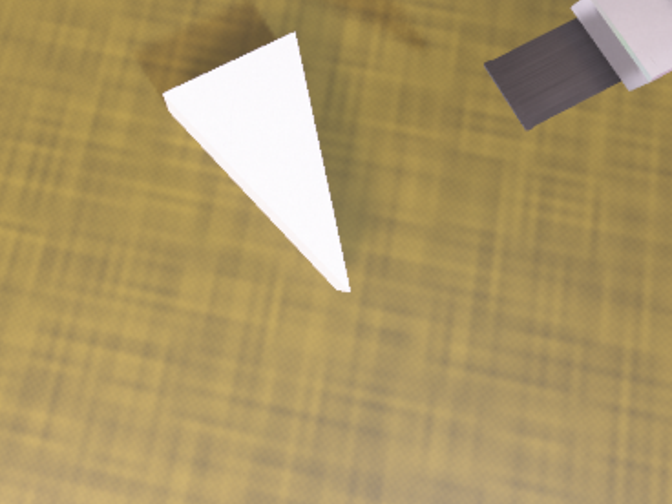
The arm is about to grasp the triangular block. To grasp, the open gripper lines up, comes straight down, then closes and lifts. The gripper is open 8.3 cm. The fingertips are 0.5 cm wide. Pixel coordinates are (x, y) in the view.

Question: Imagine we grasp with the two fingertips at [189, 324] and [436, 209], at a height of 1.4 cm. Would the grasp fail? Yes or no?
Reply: No
